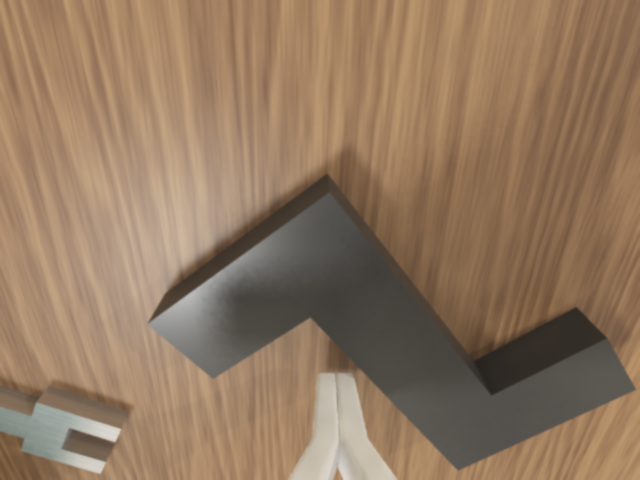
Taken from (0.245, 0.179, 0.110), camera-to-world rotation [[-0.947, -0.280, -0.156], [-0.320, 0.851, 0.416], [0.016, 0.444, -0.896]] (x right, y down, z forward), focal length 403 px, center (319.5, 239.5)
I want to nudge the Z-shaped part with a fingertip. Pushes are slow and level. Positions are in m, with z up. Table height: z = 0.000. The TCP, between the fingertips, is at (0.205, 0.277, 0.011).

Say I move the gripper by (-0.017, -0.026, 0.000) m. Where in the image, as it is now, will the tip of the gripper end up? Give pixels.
(413, 343)

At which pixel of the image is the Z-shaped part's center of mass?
(401, 341)

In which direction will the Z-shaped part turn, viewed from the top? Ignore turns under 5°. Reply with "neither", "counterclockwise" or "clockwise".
neither

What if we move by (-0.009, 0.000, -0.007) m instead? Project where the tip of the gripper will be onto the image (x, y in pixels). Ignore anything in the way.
(358, 380)
